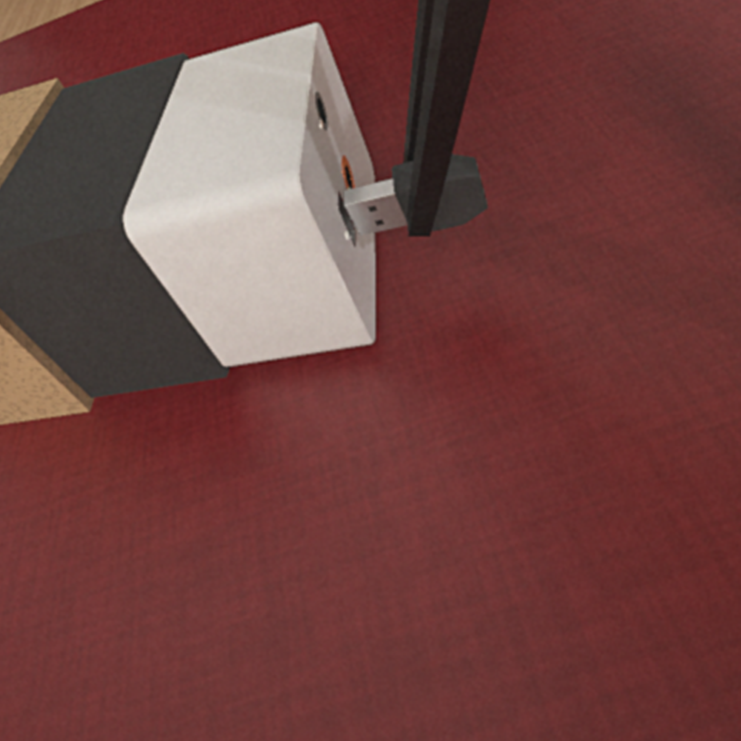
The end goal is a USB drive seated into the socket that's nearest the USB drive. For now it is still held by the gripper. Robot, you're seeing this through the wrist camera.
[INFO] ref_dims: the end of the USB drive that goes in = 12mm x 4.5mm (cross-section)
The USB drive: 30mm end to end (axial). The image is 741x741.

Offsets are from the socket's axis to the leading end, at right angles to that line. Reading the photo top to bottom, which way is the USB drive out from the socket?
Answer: Toward the top

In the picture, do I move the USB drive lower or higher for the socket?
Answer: Move it lower in the picture.

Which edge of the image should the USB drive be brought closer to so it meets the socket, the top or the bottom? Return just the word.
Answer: bottom
